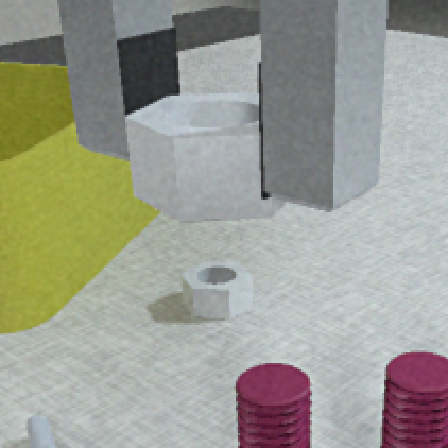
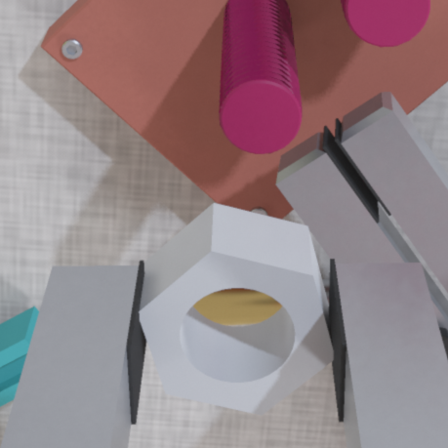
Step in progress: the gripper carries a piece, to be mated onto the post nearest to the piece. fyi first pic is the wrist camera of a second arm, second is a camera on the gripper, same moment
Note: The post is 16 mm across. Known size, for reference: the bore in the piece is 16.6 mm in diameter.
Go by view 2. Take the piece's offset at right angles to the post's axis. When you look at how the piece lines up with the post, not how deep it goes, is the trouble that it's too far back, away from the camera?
Yes
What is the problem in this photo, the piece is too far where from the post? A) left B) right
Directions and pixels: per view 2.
A
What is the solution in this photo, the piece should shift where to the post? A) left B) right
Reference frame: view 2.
B
